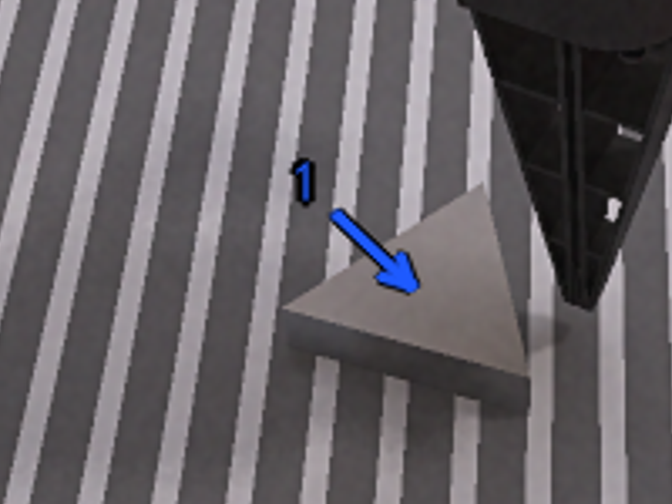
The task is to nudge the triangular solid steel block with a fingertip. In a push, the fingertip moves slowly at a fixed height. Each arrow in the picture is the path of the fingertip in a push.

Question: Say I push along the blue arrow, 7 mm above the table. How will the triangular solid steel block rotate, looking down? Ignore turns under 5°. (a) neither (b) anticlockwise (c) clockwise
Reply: a
